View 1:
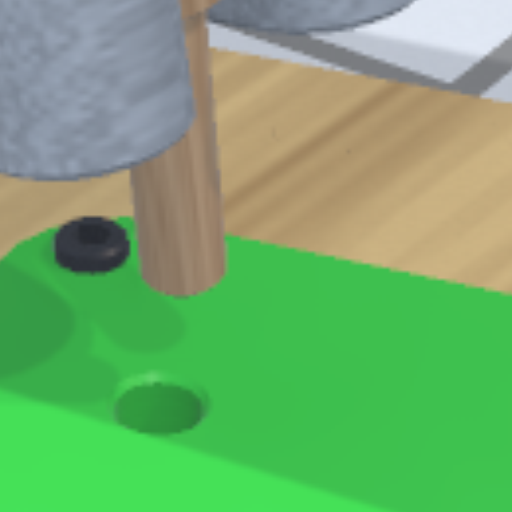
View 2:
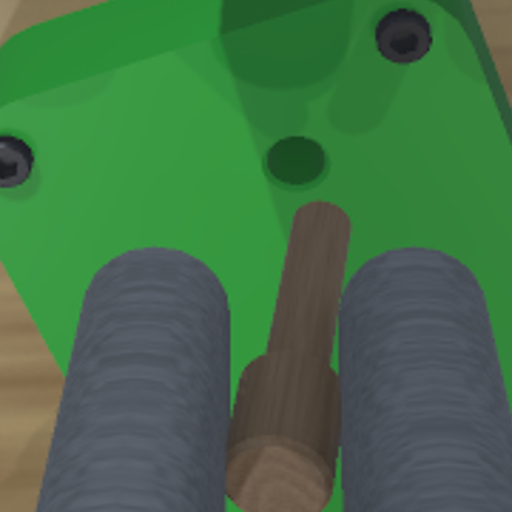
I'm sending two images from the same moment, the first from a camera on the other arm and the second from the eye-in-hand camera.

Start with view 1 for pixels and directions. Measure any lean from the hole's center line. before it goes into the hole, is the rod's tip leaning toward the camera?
no

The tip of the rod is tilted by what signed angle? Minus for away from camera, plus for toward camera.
-6°

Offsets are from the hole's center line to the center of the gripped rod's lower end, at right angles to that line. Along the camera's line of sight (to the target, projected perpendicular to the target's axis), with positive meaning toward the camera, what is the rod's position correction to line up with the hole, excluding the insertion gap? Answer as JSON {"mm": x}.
{"mm": 1.8}

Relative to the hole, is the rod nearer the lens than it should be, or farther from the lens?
Farther

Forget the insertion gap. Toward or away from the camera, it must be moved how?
Toward the camera

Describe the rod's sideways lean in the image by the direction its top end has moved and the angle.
Left, 5°

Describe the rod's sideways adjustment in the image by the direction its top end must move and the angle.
Right, 5°

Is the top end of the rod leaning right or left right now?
Left

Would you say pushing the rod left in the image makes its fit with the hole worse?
No

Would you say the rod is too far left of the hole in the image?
No

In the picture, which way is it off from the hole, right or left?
right
